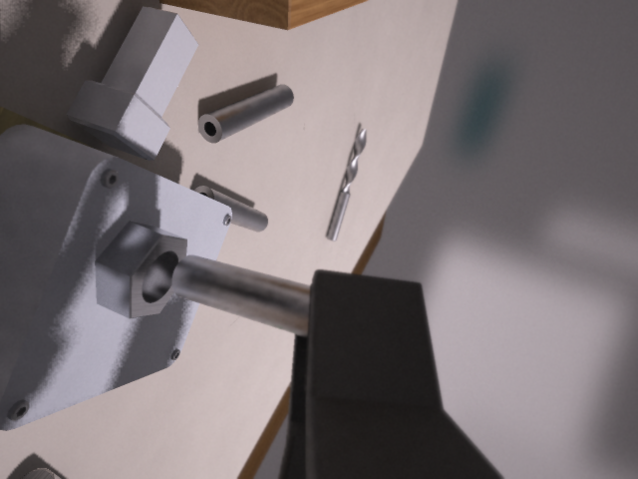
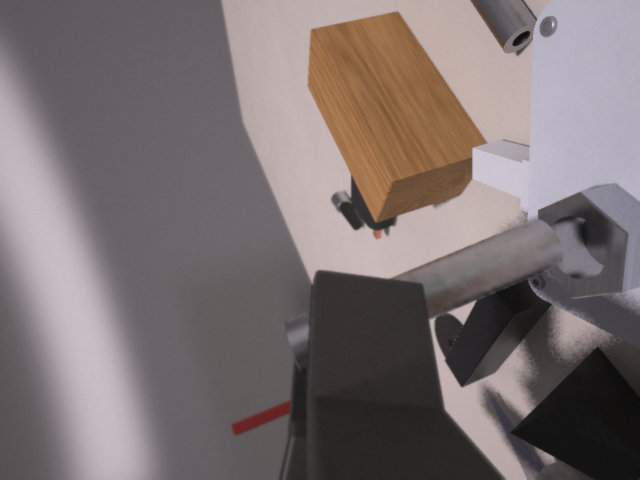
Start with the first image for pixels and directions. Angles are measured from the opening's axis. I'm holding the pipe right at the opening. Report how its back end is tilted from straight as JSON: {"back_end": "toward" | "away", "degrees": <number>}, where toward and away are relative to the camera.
{"back_end": "toward", "degrees": 13.2}
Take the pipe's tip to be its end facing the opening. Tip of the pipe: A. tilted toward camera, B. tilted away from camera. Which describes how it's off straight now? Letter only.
B
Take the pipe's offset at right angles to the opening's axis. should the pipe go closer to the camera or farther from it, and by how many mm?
closer to the camera, 1 mm
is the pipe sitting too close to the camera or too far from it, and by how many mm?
too far from the camera, 1 mm
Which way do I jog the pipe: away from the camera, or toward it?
toward
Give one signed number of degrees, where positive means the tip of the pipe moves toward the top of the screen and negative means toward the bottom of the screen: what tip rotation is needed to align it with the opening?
5.0
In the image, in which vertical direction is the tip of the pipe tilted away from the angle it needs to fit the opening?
Down
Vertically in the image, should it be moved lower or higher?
Lower
